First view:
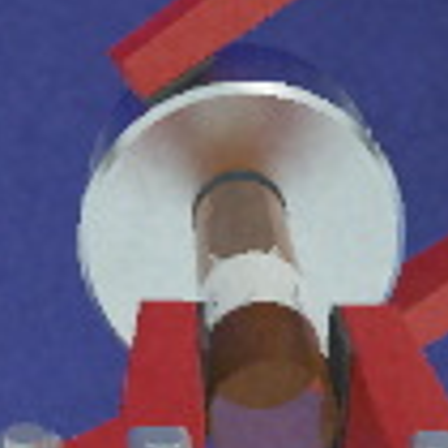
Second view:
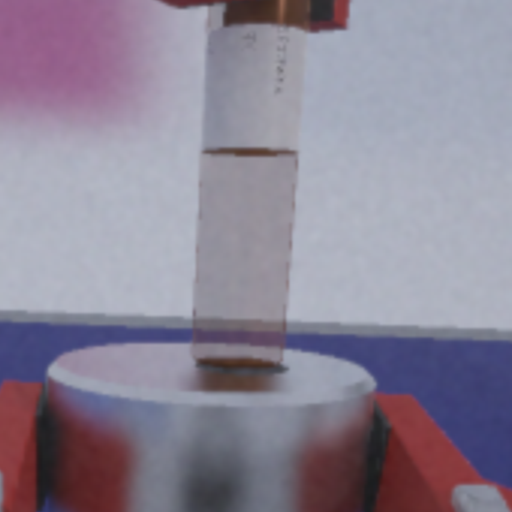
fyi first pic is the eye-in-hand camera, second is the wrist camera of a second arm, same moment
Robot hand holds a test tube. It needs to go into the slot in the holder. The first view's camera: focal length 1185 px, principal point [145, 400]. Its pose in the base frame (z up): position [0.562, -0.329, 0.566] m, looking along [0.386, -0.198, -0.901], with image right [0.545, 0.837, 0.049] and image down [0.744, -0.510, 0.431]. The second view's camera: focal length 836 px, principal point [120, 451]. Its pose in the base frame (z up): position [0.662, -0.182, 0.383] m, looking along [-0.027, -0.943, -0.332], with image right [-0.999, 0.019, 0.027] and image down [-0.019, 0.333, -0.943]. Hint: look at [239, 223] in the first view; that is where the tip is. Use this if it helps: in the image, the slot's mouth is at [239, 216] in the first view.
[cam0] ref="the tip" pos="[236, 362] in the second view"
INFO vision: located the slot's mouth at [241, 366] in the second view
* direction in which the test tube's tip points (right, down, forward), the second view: [-0.02, 0.97, 0.26]
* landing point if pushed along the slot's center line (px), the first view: [239, 222]
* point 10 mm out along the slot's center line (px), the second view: [245, 315]
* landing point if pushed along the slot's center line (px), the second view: [236, 366]
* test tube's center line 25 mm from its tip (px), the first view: [247, 272]
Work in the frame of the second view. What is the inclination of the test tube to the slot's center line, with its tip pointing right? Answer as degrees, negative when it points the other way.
0
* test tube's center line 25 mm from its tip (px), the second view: [244, 231]
